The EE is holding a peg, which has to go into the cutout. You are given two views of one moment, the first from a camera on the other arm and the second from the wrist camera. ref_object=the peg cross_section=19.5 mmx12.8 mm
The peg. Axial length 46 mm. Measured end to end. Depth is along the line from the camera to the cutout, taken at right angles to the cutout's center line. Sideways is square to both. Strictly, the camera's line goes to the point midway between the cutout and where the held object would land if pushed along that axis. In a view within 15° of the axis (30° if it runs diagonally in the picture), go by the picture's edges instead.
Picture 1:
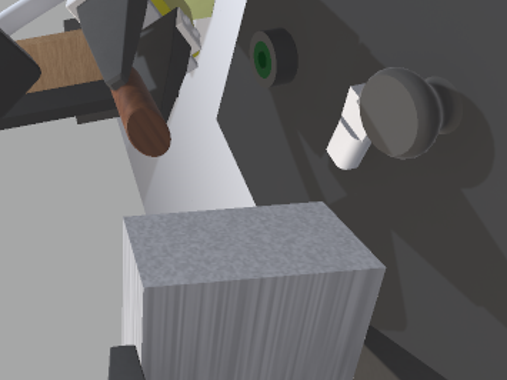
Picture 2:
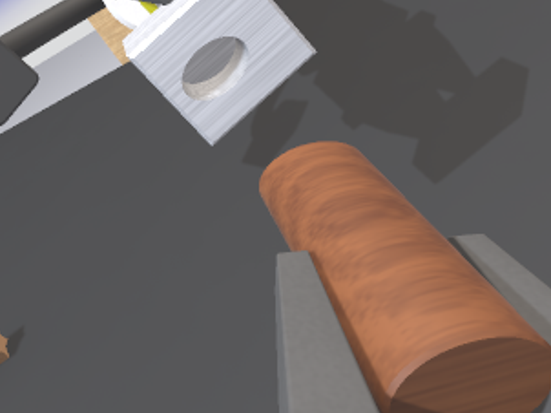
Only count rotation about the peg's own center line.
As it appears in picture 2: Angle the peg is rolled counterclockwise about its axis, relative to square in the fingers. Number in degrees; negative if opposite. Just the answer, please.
6
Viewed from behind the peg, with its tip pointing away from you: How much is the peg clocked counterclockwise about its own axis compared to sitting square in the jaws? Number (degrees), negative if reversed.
6
